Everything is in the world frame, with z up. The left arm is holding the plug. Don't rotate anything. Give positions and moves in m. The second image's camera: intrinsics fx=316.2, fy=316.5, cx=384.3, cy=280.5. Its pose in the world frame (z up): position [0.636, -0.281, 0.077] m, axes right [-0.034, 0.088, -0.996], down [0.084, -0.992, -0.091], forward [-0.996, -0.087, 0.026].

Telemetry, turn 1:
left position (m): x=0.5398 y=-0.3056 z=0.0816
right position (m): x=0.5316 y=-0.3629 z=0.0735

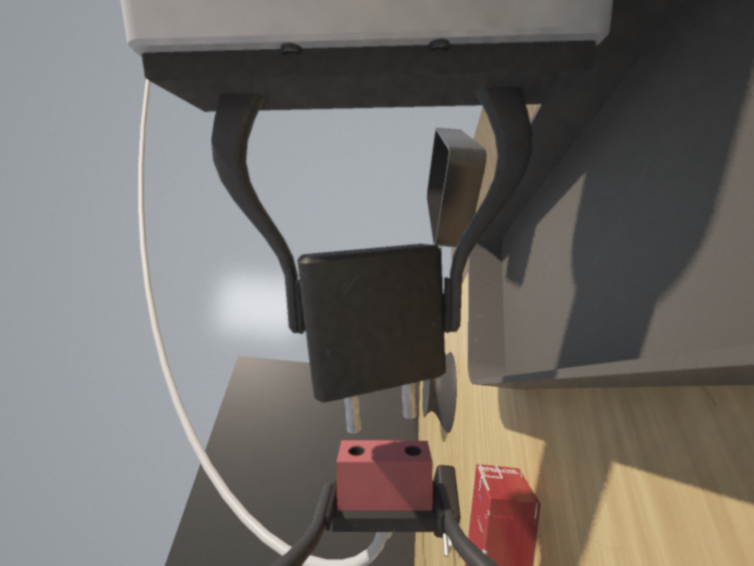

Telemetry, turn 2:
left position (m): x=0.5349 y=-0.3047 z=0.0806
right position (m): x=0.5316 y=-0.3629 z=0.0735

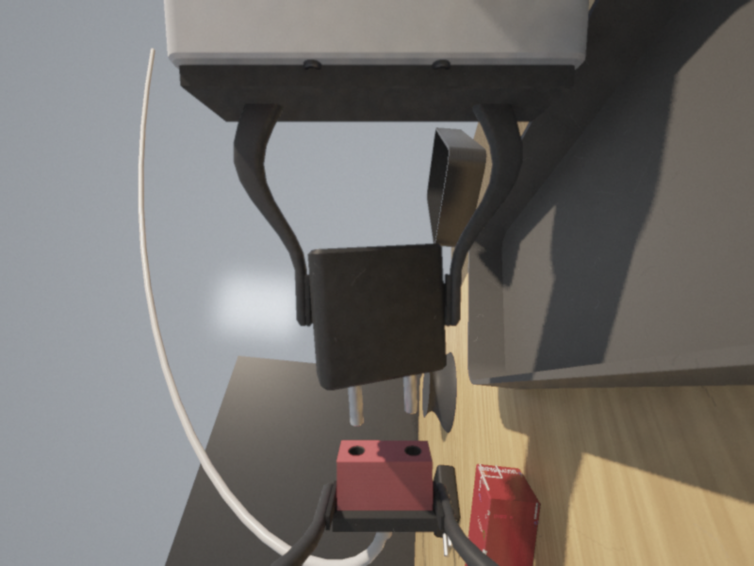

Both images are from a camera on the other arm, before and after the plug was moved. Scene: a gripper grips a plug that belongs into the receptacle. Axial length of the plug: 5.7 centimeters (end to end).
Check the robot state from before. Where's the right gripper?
x=0.5316 y=-0.3629 z=0.0735
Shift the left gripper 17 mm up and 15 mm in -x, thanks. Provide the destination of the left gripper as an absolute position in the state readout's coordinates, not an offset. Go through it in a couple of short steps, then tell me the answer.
Now at x=0.5349 y=-0.3047 z=0.0806
Move by x=-0.0150 y=0.0000 z=0.0170
x: 0.5349 - 0.0150 = 0.5199
y: -0.3047 + 0.0000 = -0.3047
z: 0.0806 + 0.0170 = 0.0976
=> x=0.5199 y=-0.3047 z=0.0976
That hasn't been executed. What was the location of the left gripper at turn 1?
x=0.5398 y=-0.3056 z=0.0816
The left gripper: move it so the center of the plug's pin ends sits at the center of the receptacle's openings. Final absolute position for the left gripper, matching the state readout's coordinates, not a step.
x=0.5346 y=-0.3165 z=0.0796
